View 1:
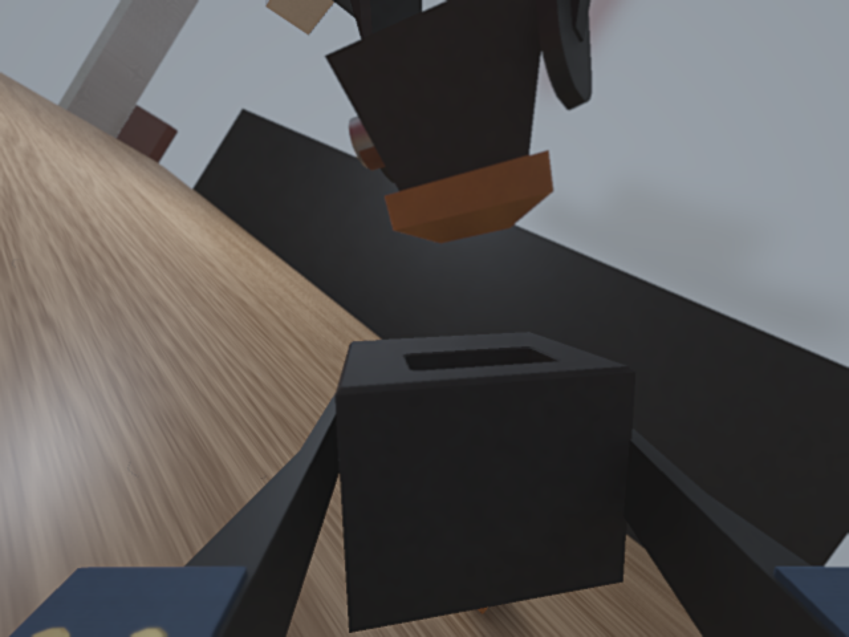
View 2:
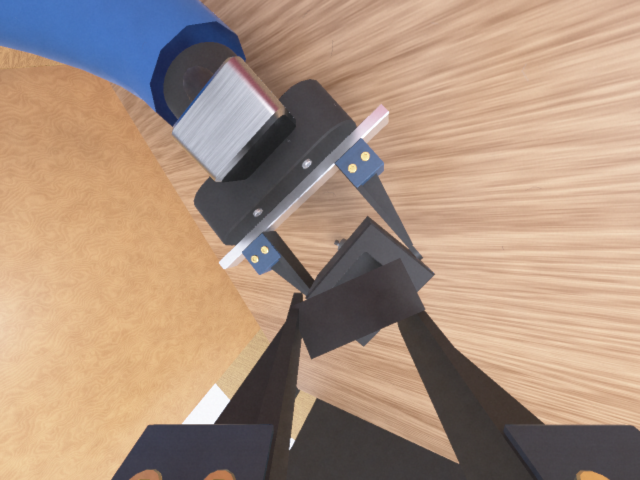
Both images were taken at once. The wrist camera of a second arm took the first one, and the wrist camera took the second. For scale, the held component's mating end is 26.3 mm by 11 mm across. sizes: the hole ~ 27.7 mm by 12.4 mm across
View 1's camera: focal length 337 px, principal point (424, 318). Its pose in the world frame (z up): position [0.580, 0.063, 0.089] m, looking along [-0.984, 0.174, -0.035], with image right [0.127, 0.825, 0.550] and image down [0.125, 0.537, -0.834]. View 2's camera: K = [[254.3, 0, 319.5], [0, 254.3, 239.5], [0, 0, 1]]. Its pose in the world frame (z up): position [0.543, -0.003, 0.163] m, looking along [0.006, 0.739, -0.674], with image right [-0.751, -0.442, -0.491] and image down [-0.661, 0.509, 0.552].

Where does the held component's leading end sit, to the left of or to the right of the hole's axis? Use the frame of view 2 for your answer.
Left
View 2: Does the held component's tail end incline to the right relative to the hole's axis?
Yes
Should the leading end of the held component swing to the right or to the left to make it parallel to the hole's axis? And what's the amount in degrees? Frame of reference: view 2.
Right, 2°
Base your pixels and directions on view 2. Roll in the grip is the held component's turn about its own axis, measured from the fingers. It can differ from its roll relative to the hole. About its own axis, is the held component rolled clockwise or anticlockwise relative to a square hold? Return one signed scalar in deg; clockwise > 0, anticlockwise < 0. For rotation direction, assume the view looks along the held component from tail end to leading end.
-24
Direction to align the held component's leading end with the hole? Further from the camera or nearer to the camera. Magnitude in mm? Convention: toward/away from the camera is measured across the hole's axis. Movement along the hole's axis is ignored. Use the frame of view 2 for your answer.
Further, 2.3 mm
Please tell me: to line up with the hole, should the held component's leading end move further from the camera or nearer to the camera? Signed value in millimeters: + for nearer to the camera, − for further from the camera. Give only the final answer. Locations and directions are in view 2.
-2.3
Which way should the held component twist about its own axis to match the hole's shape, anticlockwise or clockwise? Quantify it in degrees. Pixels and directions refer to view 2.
Anticlockwise, 25°
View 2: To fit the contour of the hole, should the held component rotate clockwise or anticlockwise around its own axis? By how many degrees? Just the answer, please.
Anticlockwise, 25°
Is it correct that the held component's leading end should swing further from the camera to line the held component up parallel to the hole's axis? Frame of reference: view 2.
No
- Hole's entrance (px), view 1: (478, 357)
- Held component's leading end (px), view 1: (475, 234)
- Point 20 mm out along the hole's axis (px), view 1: (478, 251)
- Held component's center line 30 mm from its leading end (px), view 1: (438, 36)
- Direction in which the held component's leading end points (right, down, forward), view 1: [0.24, 0.93, 0.29]
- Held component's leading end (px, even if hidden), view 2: (352, 295)
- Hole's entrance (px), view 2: (355, 282)
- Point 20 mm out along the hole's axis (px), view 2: (355, 298)
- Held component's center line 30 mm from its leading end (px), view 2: (355, 308)
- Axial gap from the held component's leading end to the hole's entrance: 22.9 mm
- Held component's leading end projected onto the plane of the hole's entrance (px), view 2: (353, 277)
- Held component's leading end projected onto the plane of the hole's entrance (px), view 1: (476, 360)
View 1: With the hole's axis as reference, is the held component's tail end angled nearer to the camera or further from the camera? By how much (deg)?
Nearer, 12°
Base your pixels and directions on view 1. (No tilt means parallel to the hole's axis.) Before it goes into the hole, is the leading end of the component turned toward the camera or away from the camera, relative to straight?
away
